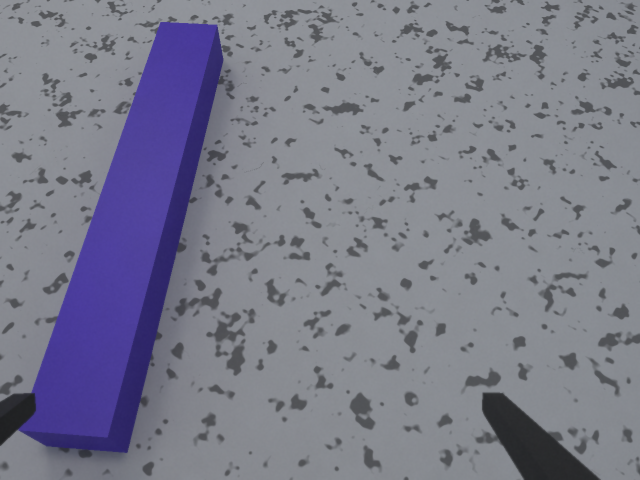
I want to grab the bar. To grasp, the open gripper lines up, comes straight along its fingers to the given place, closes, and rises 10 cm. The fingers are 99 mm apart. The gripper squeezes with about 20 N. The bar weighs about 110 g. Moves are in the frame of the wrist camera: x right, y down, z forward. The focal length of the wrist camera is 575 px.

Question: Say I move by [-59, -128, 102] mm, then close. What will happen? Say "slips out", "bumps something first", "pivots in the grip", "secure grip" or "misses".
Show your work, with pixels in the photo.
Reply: Open fingertips: [13, 8] and [261, 8]
Their height above the table: 58 mm
Way in: clear.
Between the pads: nothing. They close 46 mm short of it.
Answer: misses

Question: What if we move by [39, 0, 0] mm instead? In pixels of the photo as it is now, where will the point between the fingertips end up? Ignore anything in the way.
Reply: [433, 401]
